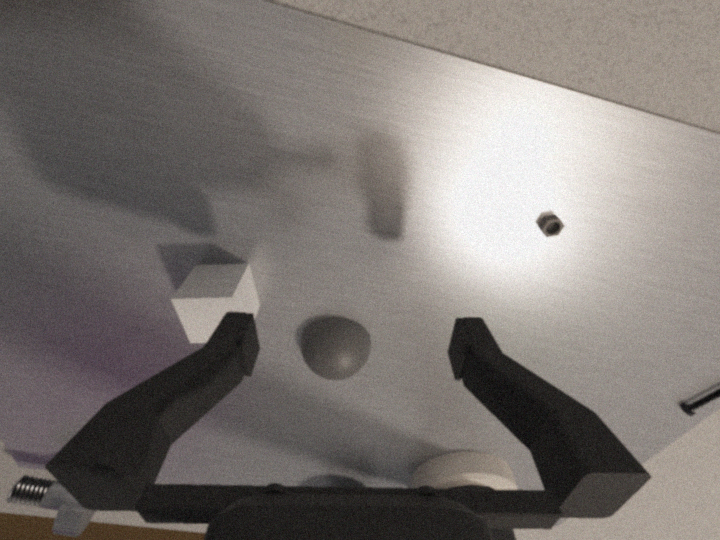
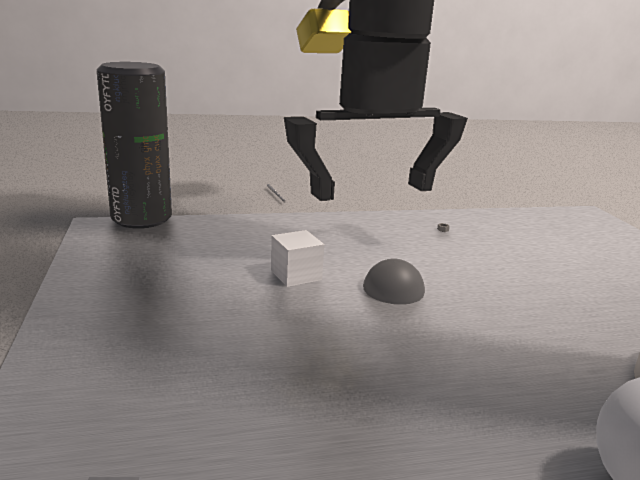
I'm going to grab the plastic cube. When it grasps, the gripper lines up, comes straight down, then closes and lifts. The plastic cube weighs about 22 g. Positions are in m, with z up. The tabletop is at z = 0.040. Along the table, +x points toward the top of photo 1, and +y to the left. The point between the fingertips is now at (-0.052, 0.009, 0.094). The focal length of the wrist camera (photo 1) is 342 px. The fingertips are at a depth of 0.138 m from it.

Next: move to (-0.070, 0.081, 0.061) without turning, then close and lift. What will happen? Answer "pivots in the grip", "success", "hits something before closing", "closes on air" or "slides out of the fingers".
success

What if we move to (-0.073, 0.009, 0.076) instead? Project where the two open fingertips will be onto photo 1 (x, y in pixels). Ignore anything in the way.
(274, 337) and (436, 340)

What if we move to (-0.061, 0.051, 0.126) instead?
(113, 418) and (343, 422)

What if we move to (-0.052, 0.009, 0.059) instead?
(275, 280) and (435, 284)

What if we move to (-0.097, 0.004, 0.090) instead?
(285, 393) and (445, 396)
